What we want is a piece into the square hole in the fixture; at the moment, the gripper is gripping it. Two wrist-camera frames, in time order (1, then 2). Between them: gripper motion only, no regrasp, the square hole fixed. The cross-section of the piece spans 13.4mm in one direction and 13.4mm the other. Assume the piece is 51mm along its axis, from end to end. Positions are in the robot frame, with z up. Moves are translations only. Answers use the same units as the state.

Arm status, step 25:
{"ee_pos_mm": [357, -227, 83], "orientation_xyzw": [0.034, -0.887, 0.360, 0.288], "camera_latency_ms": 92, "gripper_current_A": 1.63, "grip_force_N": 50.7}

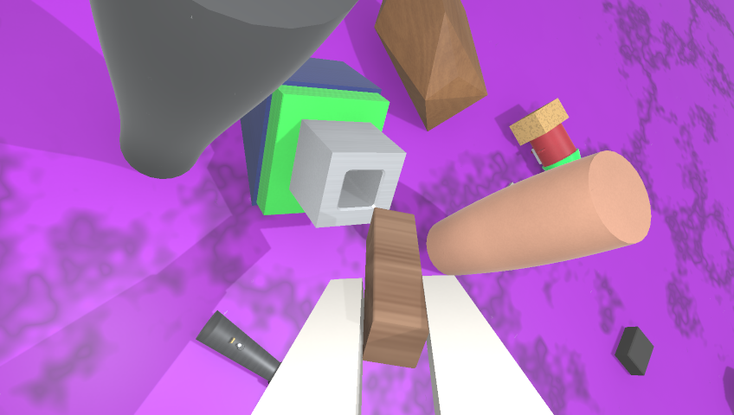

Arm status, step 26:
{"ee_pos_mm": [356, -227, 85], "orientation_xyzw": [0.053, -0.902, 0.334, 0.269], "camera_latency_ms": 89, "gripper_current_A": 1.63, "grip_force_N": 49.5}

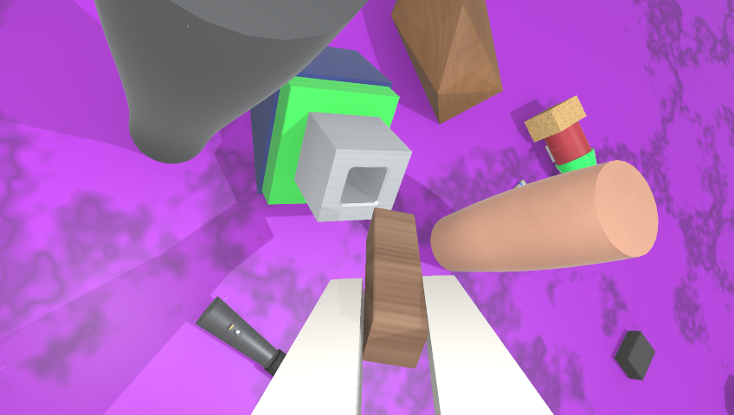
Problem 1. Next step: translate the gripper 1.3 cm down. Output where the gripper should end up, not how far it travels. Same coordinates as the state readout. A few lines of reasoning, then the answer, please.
Now at [356, -227, 85]
Move by [0, 0, -13]
x: 356 + 0 = 356
y: -227 + 0 = -227
z: 85 - 13 = 72
So: [356, -227, 72]
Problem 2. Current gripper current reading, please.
1.63 A
